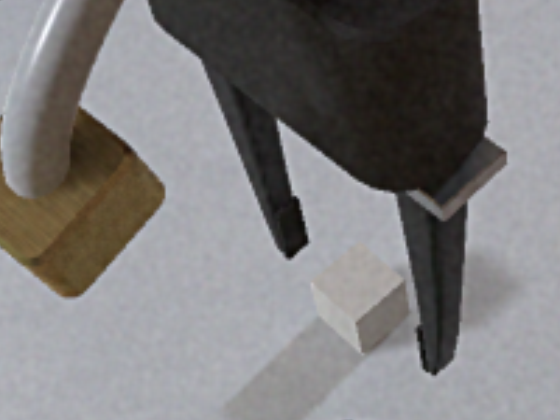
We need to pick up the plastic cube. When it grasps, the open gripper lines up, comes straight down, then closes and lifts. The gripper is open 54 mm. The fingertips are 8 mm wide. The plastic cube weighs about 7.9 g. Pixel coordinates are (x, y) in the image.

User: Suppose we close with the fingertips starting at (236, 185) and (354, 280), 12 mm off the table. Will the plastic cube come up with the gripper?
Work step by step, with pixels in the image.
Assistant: Way in: a finger hits the plastic cube at (346, 276).
Answer: No.
